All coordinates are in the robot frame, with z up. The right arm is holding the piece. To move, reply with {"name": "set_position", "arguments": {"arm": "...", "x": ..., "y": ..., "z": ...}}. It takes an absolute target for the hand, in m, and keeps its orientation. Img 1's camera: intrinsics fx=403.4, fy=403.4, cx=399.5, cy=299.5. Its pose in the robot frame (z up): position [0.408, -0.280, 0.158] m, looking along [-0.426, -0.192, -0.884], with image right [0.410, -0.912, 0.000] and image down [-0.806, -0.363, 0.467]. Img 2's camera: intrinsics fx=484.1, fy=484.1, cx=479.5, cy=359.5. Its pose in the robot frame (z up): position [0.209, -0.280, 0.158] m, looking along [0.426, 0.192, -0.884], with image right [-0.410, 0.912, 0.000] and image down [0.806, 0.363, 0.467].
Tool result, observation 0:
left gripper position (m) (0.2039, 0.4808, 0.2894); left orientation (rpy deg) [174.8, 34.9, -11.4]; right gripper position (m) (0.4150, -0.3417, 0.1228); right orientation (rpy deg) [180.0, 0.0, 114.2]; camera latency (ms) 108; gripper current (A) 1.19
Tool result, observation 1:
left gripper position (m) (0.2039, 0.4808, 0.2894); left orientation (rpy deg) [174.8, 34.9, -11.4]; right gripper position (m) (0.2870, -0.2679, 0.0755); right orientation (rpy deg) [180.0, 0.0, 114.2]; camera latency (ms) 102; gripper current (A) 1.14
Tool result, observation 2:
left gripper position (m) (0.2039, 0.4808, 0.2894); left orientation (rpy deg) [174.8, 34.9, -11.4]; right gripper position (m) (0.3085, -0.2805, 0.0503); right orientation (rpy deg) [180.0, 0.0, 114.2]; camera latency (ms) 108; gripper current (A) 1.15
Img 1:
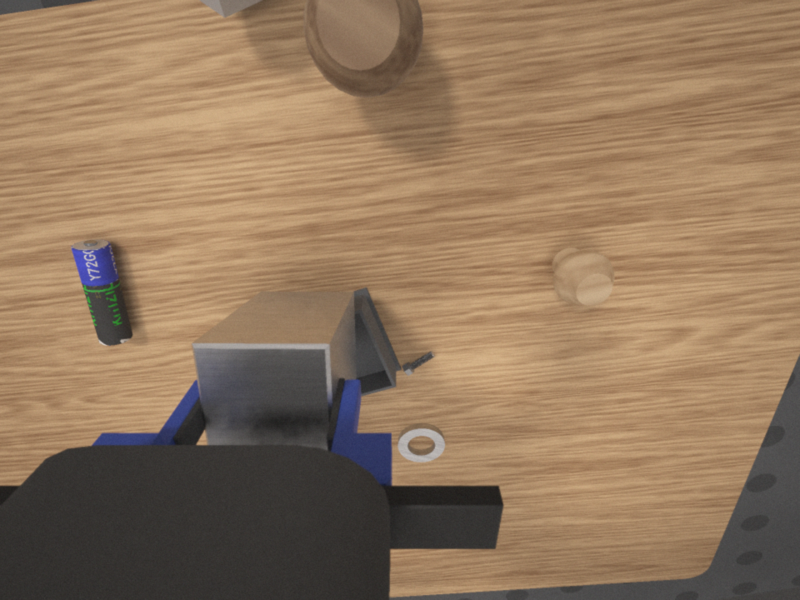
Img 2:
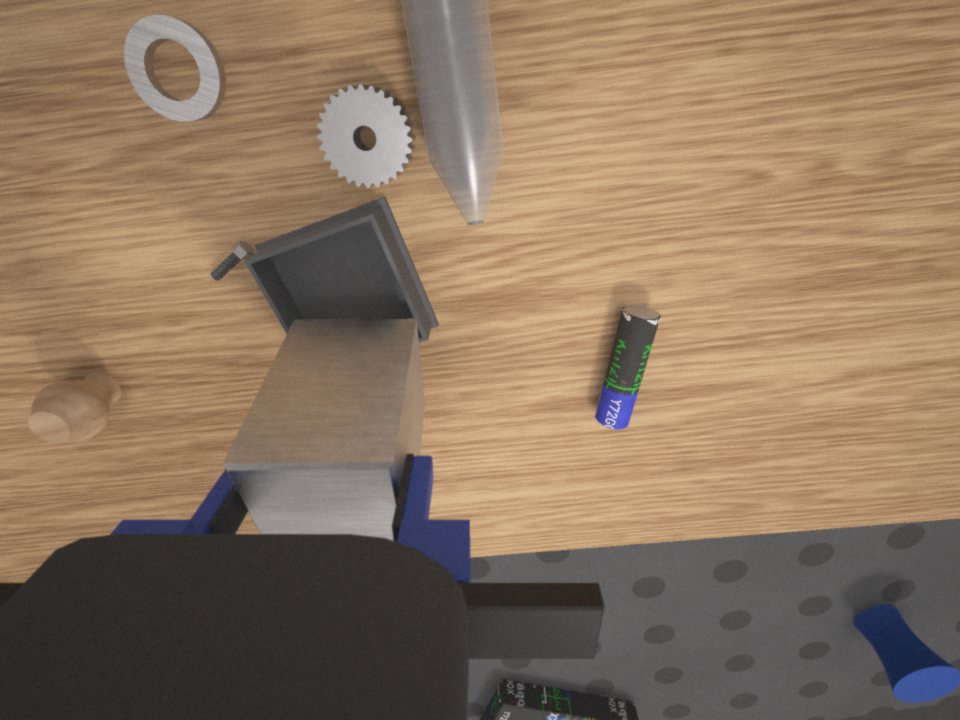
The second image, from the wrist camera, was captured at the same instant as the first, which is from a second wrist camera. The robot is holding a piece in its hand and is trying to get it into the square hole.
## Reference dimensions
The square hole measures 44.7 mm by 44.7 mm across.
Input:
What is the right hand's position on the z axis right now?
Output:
0.0503
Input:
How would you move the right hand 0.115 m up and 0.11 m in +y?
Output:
{"name": "set_position", "arguments": {"arm": "right", "x": 0.3085, "y": -0.1705, "z": 0.1653}}
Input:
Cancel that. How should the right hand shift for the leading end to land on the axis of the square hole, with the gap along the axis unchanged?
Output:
{"name": "set_position", "arguments": {"arm": "right", "x": 0.2926, "y": -0.2964, "z": 0.0503}}
